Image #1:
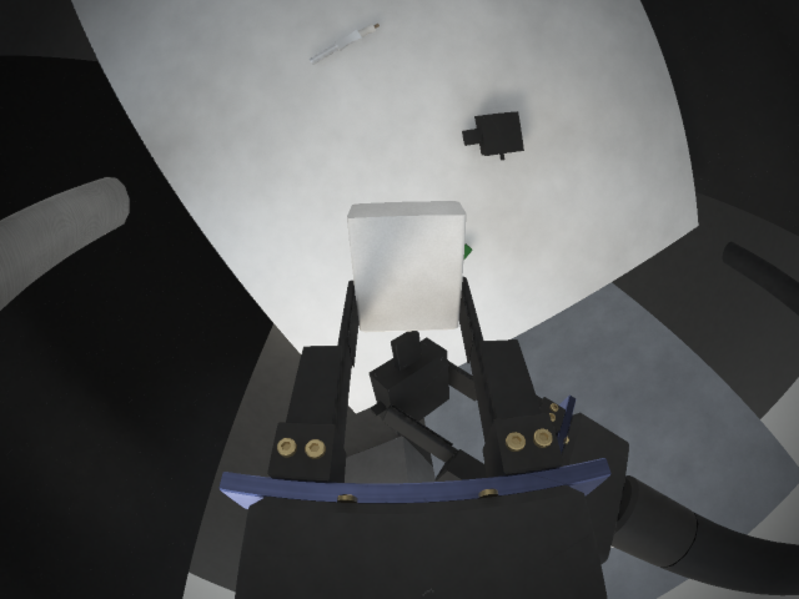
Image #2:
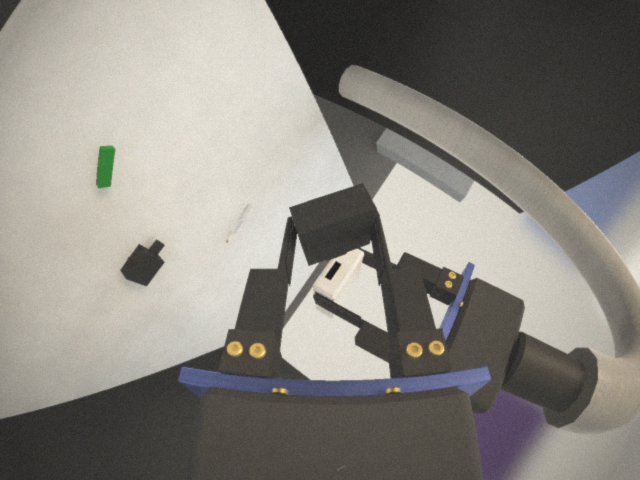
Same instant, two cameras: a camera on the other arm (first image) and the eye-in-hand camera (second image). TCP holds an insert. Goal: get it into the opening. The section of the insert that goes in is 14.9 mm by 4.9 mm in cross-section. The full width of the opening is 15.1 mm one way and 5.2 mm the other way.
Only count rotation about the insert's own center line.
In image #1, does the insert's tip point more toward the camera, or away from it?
toward
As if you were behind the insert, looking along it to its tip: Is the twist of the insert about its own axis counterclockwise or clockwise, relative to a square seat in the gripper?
counterclockwise
